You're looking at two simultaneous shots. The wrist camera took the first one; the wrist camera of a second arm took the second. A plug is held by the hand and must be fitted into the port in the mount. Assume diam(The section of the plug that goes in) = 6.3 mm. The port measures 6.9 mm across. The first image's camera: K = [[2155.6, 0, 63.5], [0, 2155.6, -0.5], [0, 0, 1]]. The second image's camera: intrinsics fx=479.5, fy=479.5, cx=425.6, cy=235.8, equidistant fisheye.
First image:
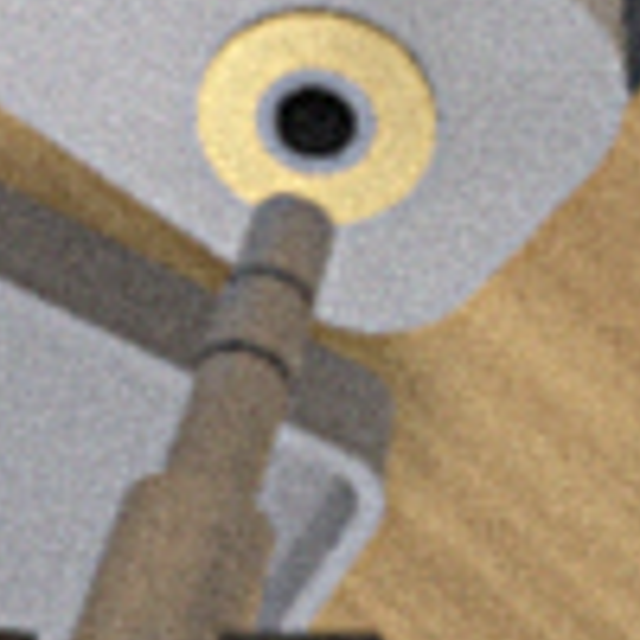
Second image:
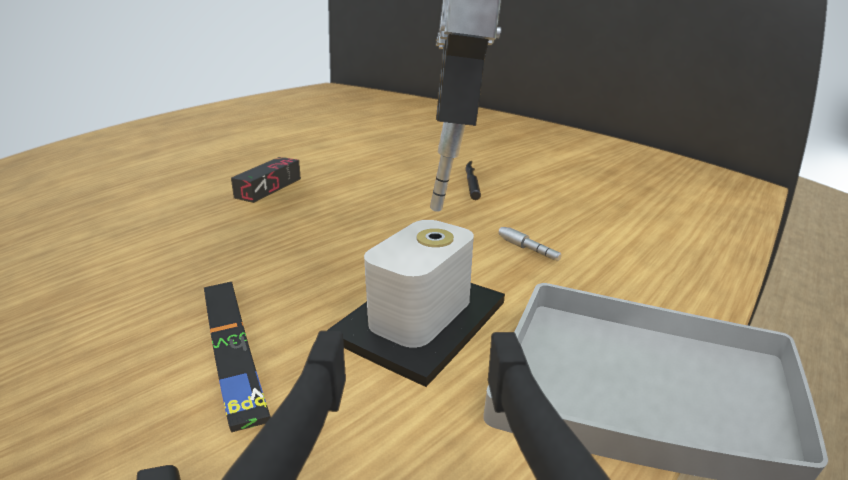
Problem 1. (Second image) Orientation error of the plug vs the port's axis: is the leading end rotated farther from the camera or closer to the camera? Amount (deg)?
farther, 5 degrees

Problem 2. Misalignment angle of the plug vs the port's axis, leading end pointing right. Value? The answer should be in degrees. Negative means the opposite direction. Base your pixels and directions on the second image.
-10

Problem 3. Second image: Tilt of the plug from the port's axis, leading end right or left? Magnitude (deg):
left, 10 degrees
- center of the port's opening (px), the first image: [315, 122]
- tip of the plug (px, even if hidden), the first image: [296, 217]
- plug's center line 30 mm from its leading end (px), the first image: [196, 527]
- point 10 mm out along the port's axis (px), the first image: [301, 185]
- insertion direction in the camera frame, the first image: [0.21, -0.42, 0.88]
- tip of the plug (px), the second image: [435, 209]
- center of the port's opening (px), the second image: [435, 236]
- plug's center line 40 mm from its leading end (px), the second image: [452, 133]
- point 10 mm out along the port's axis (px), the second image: [435, 218]
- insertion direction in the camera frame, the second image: [-0.01, 0.90, 0.44]
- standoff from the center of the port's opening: 14.7 mm
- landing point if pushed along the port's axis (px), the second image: [435, 236]
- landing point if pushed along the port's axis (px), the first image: [317, 122]

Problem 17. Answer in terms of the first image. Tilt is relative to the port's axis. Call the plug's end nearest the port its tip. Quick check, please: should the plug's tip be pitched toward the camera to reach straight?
No

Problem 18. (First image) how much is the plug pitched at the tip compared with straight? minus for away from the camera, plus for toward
+10°
